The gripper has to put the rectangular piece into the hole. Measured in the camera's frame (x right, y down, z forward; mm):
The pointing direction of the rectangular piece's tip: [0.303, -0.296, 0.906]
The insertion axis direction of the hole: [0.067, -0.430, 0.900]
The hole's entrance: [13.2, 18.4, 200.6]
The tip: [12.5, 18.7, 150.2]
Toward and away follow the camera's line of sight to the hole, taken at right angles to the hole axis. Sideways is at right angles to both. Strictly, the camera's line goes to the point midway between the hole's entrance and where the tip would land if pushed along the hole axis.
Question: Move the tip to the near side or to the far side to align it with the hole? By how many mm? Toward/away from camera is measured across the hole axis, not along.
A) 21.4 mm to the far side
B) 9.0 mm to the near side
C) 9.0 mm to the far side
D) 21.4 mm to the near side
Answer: A

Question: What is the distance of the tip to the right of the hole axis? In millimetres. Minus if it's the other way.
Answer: 3.0

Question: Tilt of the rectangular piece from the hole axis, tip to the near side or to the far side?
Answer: Far side

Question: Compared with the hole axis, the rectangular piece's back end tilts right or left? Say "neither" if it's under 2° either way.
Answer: Left
